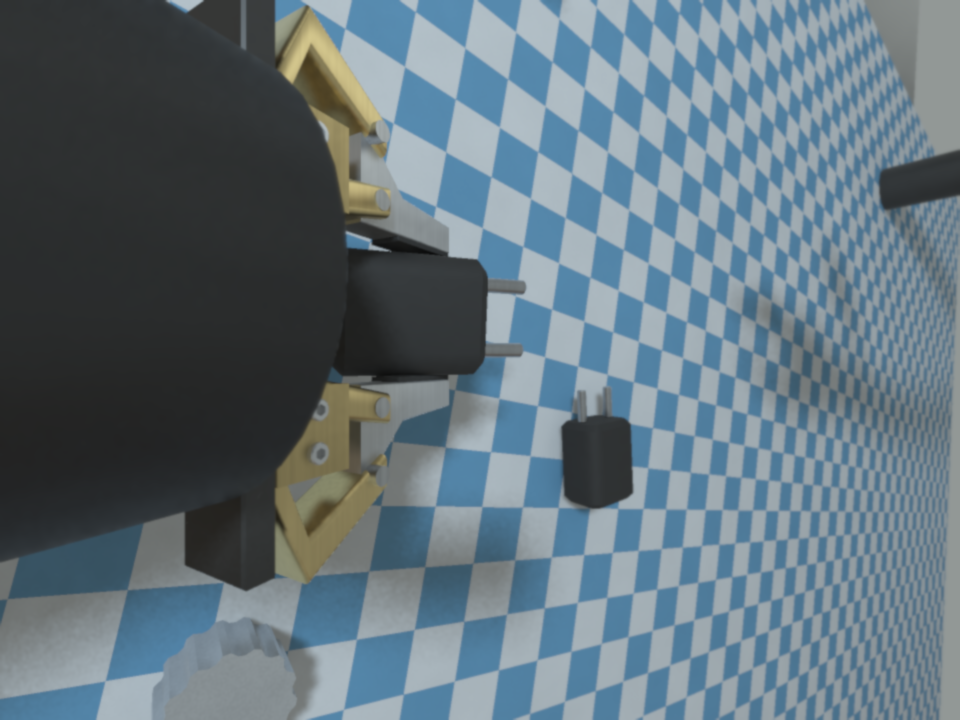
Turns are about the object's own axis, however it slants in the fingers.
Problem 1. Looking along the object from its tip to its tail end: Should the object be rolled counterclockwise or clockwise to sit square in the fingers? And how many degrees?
6° clockwise

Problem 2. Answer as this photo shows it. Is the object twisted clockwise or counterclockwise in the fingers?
Clockwise
